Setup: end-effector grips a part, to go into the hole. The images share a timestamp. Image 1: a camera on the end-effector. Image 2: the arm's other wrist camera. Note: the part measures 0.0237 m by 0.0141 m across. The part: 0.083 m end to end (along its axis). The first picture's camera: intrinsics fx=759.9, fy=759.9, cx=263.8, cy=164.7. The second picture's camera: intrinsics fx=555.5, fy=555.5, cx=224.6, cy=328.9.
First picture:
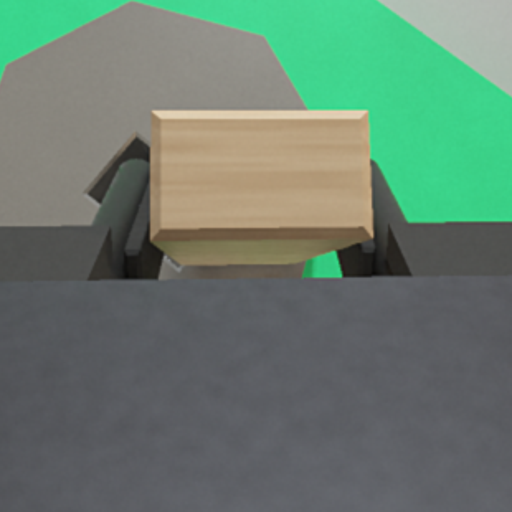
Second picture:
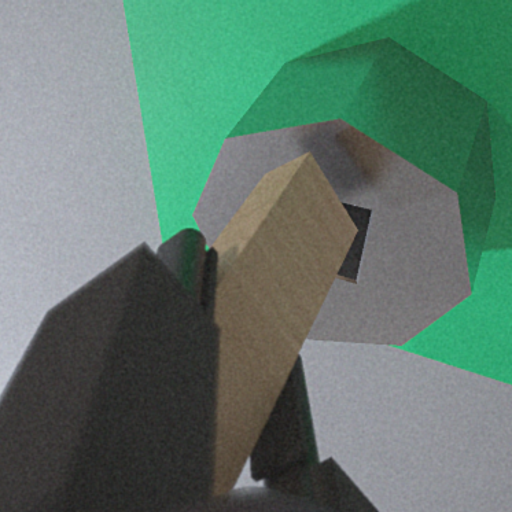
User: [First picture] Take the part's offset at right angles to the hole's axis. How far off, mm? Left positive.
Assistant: -18.6 mm
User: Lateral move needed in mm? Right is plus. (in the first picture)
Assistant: -18.6 mm
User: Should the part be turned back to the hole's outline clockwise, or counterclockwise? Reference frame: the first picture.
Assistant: clockwise
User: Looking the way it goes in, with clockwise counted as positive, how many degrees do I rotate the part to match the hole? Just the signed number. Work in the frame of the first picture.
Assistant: +39
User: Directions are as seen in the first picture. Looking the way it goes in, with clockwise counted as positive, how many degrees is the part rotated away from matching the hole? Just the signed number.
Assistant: -39
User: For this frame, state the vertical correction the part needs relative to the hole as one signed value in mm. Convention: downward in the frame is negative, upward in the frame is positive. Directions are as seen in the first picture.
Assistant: +8.2 mm
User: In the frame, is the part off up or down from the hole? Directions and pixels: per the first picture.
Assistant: down
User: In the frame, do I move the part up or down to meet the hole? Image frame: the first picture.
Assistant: up
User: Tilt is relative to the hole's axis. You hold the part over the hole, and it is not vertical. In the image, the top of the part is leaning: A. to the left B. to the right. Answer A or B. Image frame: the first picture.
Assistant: B
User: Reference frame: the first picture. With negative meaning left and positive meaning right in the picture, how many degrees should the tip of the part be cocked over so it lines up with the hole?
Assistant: 3°
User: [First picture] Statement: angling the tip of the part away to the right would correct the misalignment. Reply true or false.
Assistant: true
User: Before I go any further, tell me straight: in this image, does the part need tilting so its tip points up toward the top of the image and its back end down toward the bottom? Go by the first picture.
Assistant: No
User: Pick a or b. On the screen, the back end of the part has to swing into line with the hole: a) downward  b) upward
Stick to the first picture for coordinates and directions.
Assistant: b
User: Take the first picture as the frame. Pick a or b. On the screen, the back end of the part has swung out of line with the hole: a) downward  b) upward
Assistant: a
